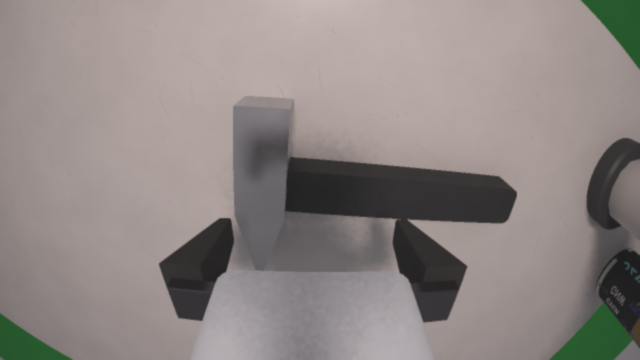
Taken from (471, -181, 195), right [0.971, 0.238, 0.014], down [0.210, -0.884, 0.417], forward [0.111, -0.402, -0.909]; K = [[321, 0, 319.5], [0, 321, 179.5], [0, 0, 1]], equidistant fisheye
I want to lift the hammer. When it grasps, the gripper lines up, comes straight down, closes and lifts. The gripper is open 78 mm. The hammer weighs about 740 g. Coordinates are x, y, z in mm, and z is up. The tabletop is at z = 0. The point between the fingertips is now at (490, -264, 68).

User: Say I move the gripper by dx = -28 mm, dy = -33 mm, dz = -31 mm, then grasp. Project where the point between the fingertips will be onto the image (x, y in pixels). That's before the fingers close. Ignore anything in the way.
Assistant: (256, 237)

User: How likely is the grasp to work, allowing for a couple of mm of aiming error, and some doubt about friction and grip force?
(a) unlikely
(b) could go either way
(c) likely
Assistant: a

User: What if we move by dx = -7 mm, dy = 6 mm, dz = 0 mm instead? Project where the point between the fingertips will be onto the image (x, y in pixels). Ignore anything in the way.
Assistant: (301, 218)

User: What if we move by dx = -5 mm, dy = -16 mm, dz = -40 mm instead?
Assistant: (299, 214)

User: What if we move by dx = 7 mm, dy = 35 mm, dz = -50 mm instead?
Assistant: (339, 135)
